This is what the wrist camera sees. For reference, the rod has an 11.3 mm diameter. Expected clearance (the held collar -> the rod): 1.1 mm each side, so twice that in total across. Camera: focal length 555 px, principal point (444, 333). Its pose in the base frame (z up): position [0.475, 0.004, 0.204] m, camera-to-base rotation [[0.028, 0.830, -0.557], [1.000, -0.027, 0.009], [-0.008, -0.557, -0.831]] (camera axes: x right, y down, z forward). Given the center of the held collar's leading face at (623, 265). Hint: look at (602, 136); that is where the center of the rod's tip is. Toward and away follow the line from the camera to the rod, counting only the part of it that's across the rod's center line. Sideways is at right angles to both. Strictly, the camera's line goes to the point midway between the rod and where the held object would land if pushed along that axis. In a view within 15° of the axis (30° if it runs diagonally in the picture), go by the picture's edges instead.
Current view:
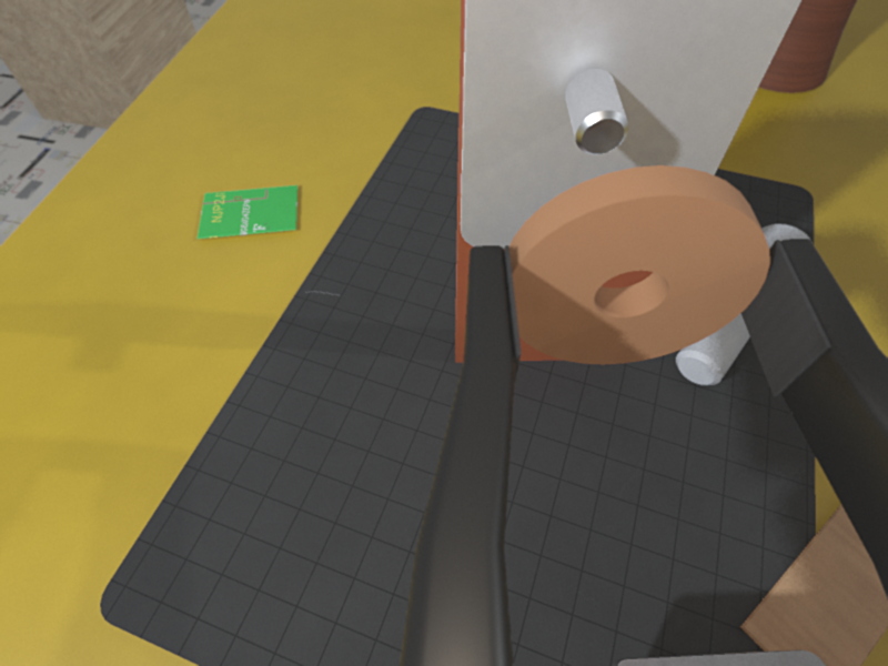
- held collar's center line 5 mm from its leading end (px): (628, 284)
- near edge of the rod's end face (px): (598, 120)
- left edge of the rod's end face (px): (582, 144)
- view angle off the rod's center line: 40°
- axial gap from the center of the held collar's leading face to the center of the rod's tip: 30.7 mm
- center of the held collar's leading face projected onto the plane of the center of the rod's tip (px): (595, 161)

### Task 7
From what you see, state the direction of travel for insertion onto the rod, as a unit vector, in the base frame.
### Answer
[-1.00, 0.01, 0.00]

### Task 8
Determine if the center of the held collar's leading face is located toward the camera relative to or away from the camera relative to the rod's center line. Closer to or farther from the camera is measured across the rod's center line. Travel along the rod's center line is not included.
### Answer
away

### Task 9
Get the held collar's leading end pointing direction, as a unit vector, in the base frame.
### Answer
[-1.00, 0.03, -0.05]

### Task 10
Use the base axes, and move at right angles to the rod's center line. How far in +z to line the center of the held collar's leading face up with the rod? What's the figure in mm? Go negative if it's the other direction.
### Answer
6.5

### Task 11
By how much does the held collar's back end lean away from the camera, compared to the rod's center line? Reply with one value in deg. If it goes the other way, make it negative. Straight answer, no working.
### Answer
-3

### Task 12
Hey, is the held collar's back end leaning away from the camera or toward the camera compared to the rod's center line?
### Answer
toward
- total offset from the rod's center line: 6.5 mm
